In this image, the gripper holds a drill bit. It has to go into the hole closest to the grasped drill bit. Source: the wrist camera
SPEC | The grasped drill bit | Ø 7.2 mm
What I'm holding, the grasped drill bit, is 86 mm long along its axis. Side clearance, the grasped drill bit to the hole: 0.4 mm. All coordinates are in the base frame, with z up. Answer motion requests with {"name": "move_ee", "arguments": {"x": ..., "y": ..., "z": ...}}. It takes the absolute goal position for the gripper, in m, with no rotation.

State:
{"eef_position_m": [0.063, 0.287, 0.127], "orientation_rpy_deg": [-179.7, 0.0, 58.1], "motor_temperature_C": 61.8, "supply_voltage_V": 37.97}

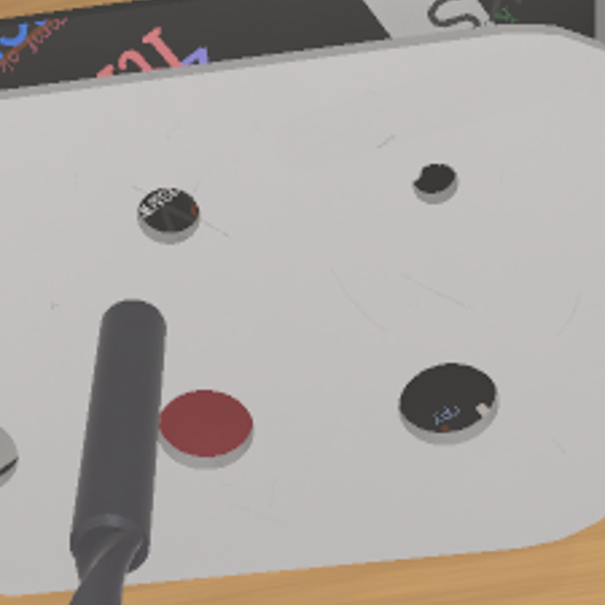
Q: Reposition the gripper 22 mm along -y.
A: {"name": "move_ee", "arguments": {"x": 0.063, "y": 0.265, "z": 0.127}}
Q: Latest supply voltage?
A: 37.97 V
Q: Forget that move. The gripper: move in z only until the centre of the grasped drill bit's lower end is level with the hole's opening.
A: {"name": "move_ee", "arguments": {"x": 0.063, "y": 0.287, "z": 0.095}}
